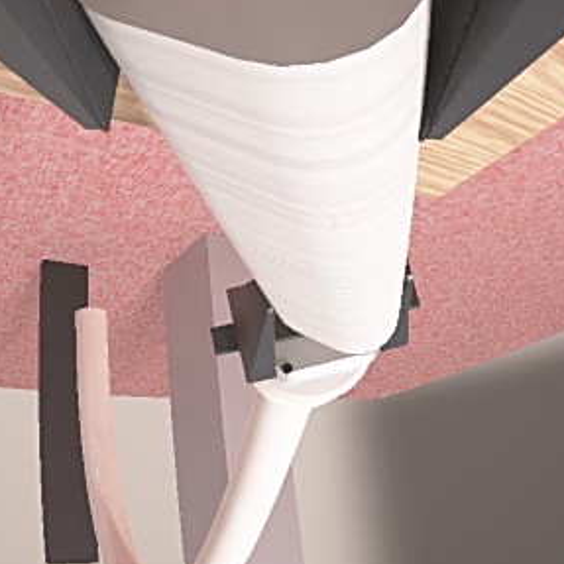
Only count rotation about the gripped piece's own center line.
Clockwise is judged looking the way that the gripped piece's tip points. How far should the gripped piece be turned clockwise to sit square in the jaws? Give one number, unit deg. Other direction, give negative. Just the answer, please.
-25
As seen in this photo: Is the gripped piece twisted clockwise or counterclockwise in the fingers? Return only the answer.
Clockwise
